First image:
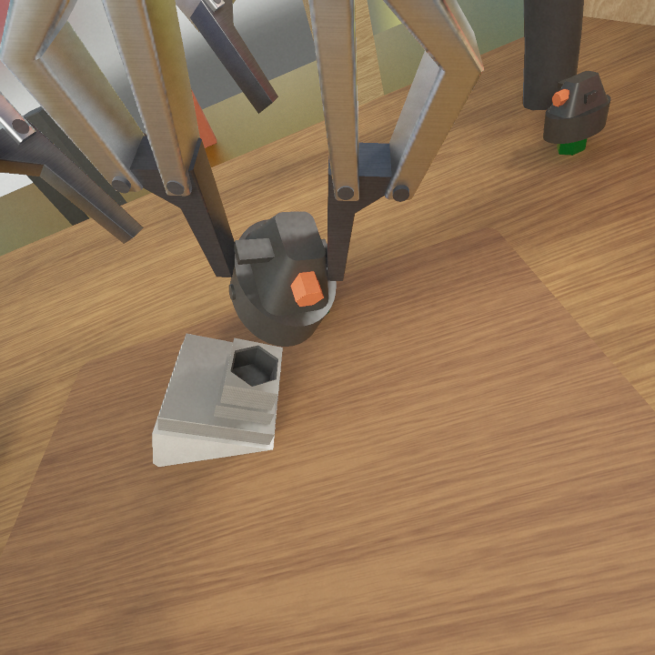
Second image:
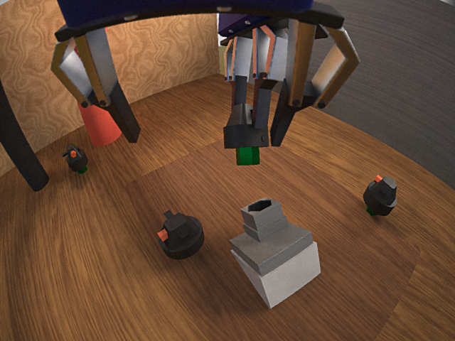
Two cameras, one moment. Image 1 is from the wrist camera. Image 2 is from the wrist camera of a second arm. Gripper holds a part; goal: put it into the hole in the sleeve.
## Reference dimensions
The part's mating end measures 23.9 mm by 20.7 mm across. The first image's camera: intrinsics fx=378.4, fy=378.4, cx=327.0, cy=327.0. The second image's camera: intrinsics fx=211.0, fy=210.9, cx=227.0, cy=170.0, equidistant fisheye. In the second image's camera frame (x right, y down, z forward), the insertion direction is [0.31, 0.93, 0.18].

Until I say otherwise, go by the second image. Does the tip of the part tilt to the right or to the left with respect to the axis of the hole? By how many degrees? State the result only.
14 deg left
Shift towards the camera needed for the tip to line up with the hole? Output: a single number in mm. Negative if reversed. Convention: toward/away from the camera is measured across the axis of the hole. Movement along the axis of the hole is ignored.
-0.1
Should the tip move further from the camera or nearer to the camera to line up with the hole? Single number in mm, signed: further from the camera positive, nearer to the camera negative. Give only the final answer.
0.1
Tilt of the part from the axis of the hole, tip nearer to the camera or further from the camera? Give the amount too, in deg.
8 deg nearer
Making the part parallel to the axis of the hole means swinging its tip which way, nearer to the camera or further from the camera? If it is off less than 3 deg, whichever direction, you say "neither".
further
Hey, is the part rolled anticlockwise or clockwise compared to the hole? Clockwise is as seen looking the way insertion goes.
anticlockwise
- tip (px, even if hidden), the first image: (270, 312)
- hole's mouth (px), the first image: (255, 365)
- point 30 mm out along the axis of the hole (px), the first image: (265, 331)
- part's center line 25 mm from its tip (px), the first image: (280, 285)
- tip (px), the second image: (248, 164)
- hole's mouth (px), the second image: (259, 205)
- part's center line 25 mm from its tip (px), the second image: (246, 139)
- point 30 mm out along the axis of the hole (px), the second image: (251, 179)
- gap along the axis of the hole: 45.5 mm
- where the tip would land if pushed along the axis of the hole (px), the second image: (260, 205)
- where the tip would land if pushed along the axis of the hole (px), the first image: (254, 366)
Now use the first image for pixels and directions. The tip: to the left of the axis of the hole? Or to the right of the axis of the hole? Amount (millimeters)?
0.5 mm left
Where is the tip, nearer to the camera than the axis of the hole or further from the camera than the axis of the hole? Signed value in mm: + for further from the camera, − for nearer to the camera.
-1.0
